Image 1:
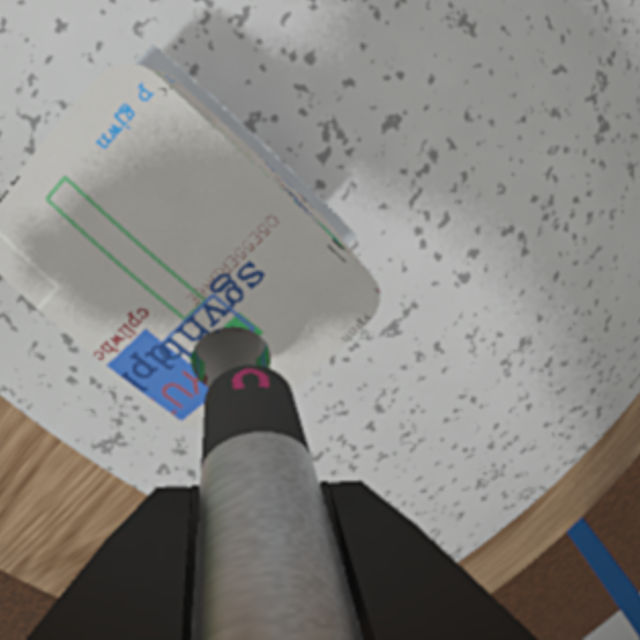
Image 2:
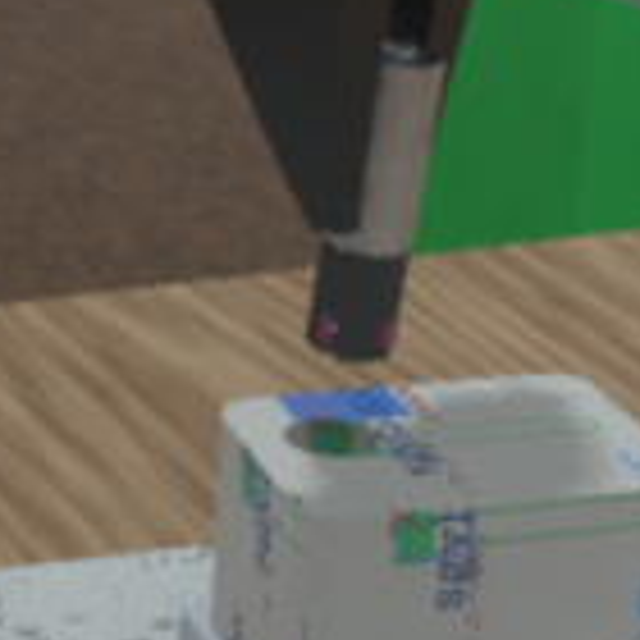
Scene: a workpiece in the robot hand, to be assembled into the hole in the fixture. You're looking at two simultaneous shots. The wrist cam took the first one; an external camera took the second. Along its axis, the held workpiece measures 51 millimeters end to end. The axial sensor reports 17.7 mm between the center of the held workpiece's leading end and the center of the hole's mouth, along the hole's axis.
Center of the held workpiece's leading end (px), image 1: (248, 401)
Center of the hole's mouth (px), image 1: (231, 361)
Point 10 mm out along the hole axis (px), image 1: (232, 390)
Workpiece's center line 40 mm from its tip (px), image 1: (271, 606)
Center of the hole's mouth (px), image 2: (330, 436)
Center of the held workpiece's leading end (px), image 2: (348, 345)
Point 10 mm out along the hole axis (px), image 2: (333, 380)
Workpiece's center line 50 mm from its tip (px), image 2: (399, 52)
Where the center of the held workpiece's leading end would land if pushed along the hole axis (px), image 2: (341, 445)
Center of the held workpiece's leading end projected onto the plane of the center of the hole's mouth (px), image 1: (243, 347)
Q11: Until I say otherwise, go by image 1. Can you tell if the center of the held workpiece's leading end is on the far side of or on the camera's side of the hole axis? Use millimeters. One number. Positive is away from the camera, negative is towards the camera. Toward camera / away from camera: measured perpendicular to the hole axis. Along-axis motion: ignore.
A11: -3
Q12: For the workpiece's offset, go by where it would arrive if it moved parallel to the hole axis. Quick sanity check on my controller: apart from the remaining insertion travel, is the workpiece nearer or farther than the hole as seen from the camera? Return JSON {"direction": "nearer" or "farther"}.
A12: {"direction": "nearer"}
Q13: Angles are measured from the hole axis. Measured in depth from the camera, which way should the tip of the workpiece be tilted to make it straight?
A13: Toward the camera
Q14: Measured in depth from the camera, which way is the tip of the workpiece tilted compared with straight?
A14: Away from the camera
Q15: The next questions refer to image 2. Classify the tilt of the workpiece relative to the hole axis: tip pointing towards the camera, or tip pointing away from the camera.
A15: Away
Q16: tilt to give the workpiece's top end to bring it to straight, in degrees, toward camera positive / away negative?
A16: -2°
